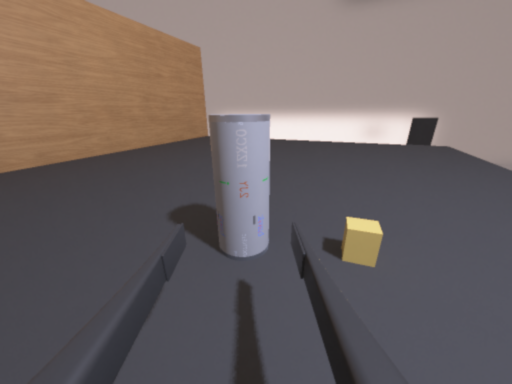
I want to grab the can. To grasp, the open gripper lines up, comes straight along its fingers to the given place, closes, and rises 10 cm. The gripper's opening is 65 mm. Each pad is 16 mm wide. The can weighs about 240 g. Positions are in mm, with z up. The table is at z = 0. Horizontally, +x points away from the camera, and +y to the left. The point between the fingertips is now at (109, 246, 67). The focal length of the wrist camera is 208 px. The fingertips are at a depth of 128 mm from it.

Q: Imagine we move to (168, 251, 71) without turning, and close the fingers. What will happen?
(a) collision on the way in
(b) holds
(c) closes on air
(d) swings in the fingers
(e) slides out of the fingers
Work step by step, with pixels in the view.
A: Open fingertips: (200, 192) and (275, 191)
Their height above the table: 71 mm
Way in: clear.
The fingers overlap it by 4 mm from their tips.
They meet a corner or a slope.
That's too steep for friction to hold.
Answer: e
